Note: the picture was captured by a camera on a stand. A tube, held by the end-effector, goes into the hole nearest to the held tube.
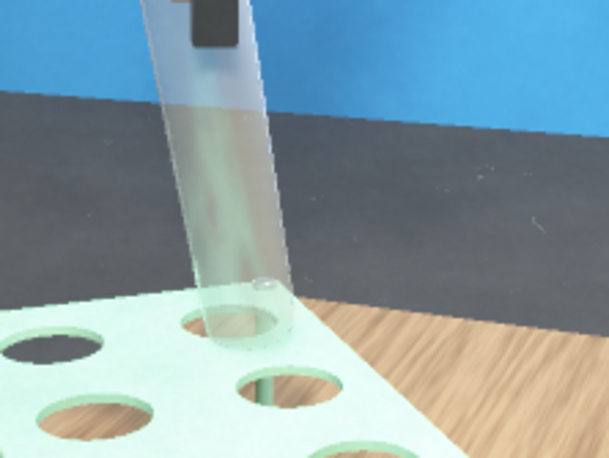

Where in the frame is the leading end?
[251, 324]
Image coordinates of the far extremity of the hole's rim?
[229, 304]
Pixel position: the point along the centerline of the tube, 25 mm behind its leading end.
[237, 244]
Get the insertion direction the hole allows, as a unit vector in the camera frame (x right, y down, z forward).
[-0.06, 0.94, 0.34]
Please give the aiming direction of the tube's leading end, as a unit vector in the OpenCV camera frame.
[0.02, 0.78, 0.62]
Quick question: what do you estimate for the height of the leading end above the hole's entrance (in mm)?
3.5
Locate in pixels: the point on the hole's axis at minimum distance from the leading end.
[229, 308]
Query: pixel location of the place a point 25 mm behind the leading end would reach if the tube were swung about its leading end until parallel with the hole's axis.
[250, 229]
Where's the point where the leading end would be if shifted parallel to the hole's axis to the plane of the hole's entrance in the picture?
[251, 337]
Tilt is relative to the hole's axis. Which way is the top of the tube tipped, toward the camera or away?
toward
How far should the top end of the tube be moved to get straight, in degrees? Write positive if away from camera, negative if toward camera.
+18°
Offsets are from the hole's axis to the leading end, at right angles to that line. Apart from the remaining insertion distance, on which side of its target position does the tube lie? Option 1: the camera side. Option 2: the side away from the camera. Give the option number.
1
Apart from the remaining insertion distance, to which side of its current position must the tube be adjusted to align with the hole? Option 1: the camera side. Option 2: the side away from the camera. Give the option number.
2
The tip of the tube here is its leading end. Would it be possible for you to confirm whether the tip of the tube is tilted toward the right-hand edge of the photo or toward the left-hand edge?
It is tilted toward the right-hand edge.
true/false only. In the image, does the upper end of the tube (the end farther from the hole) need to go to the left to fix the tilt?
false
